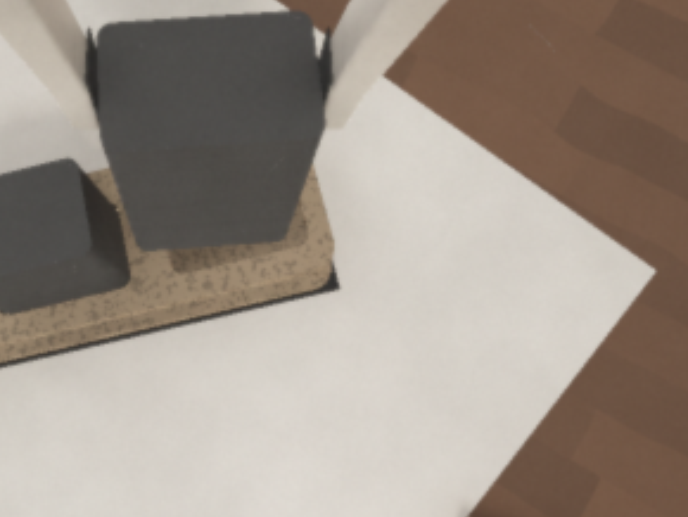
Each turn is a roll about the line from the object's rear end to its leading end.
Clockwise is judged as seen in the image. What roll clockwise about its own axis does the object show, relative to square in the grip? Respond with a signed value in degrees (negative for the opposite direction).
-4
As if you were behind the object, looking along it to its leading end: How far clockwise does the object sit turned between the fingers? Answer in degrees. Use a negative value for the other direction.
-4
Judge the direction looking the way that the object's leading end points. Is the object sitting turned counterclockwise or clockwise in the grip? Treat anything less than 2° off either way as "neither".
Counterclockwise
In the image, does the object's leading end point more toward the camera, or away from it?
Away
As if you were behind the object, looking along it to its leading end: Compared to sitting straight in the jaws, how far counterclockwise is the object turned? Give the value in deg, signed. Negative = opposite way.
4
